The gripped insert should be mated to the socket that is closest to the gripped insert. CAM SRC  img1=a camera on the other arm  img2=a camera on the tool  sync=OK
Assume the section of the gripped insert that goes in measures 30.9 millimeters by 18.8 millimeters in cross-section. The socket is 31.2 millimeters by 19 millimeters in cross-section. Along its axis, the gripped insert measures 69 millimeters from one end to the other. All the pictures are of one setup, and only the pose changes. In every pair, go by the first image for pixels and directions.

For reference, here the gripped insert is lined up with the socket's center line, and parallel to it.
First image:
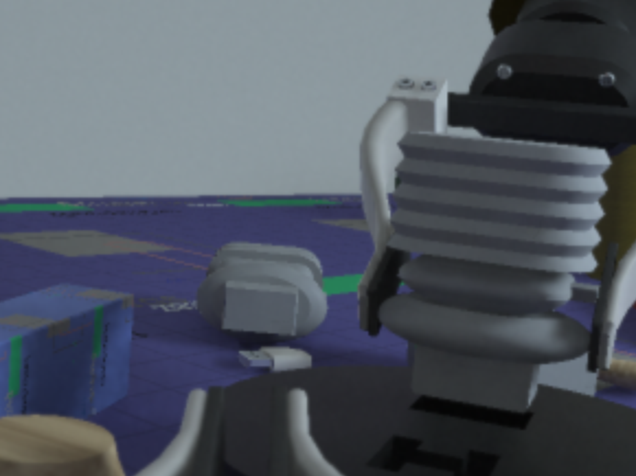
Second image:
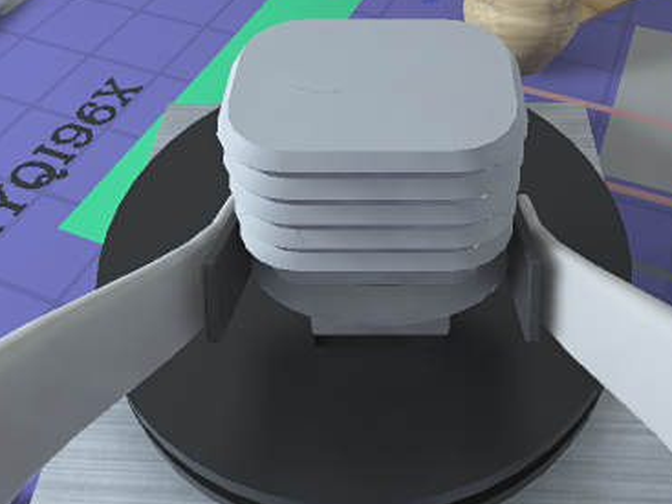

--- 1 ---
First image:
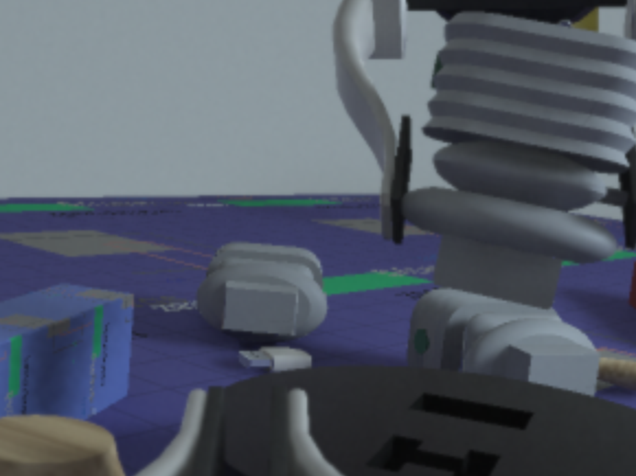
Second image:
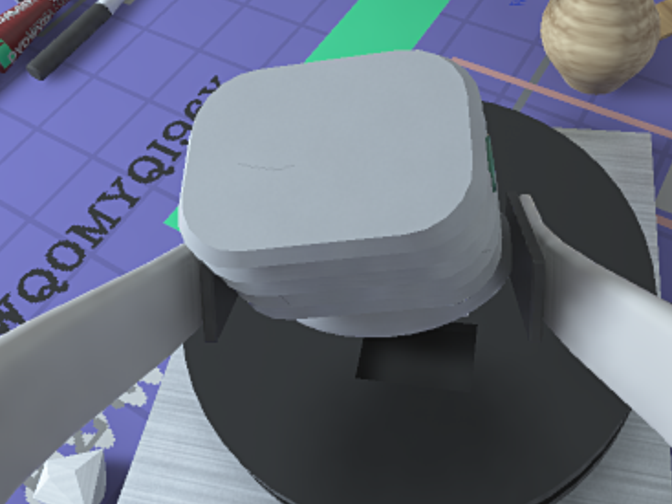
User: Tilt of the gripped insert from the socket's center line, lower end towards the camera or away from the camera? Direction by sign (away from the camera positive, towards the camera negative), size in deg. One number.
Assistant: -8
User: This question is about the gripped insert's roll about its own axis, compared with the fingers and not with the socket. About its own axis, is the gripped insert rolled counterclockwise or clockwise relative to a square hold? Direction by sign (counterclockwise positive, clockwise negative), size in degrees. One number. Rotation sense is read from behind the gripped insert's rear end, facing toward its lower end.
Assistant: 1
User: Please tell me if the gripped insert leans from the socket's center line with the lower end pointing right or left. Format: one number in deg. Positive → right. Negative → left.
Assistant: -6
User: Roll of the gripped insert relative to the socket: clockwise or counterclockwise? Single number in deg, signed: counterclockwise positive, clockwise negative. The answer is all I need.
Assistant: 9
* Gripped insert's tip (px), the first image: [489, 296]

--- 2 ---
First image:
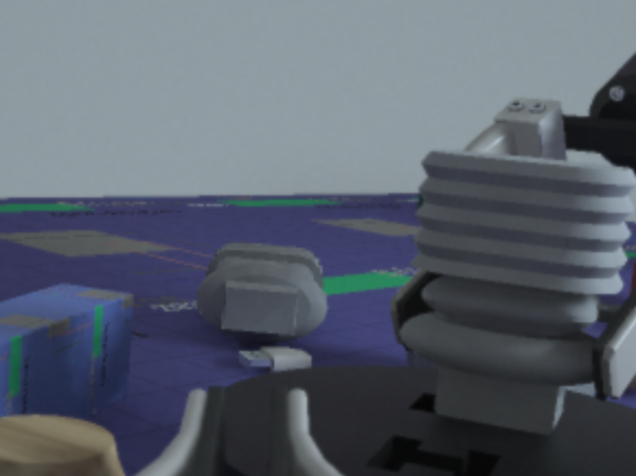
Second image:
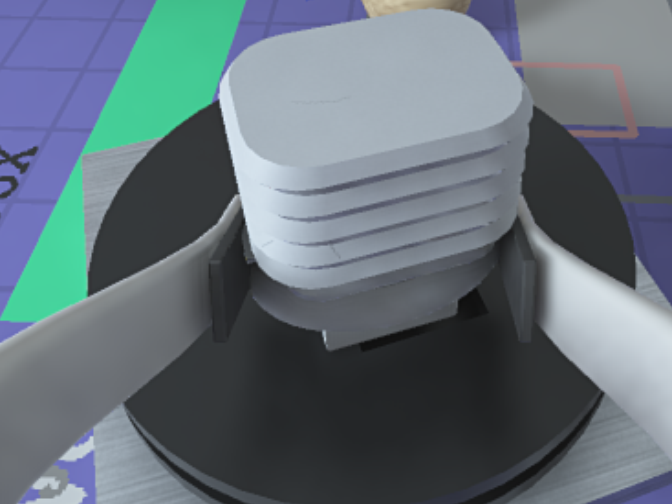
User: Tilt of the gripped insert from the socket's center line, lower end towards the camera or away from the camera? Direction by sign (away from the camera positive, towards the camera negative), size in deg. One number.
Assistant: 0
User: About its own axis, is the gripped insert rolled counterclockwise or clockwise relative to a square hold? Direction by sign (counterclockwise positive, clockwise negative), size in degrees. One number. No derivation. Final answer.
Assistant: 18
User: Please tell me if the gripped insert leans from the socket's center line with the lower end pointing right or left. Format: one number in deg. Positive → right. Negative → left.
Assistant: 0
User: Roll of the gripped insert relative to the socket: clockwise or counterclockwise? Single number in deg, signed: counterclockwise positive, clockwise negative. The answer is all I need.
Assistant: -1
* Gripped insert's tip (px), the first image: [498, 416]

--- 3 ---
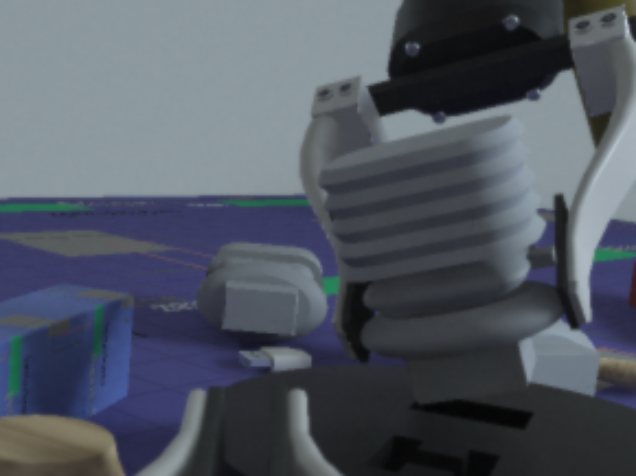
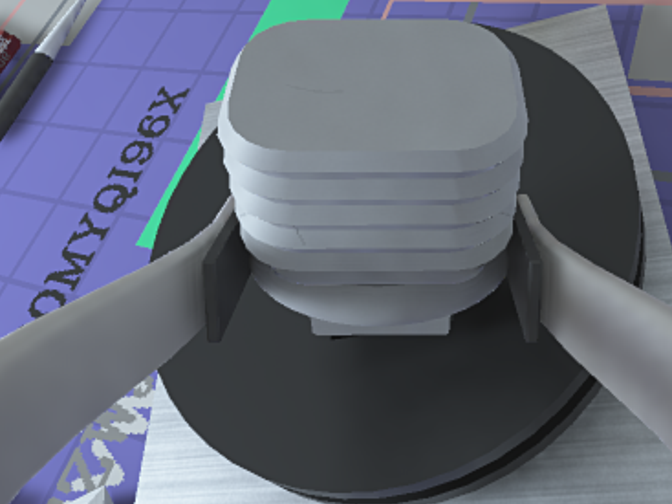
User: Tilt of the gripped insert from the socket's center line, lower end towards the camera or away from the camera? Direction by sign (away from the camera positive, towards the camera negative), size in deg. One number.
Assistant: 7
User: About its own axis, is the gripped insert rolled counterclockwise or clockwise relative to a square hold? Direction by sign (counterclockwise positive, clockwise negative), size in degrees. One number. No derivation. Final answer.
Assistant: 0
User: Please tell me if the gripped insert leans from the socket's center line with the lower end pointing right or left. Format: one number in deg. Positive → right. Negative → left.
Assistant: 20
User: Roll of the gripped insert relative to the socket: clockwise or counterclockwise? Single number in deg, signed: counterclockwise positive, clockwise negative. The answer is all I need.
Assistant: 0
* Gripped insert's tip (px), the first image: [477, 384]
